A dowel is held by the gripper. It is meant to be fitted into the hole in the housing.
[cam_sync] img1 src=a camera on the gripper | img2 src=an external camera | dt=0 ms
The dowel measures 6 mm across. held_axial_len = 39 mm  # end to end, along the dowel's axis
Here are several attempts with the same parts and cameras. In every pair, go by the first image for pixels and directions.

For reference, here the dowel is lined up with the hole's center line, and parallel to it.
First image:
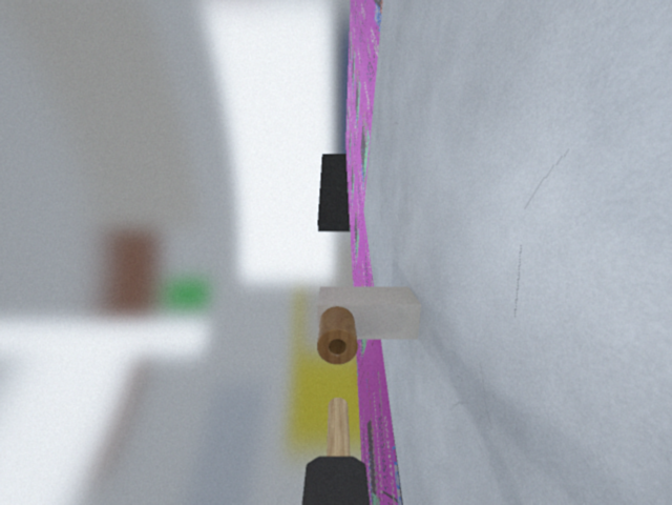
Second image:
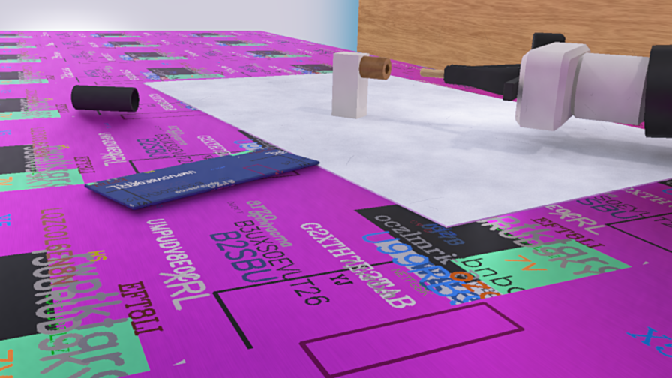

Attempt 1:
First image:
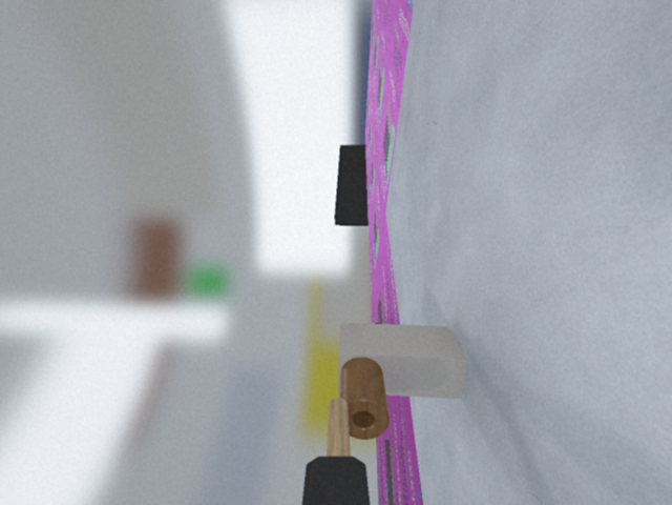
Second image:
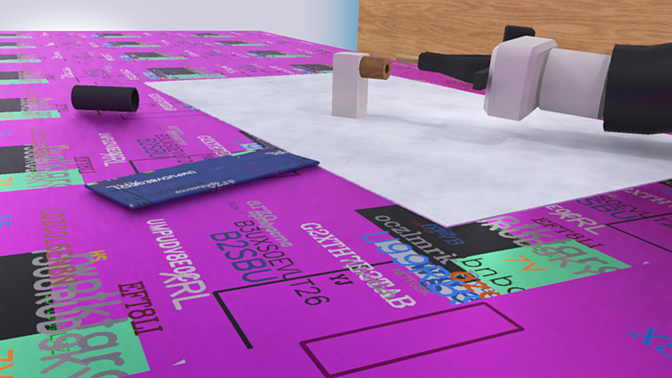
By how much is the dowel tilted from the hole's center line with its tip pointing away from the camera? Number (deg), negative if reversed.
2
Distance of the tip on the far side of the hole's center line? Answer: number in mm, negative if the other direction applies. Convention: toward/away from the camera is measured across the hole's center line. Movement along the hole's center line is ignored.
-10
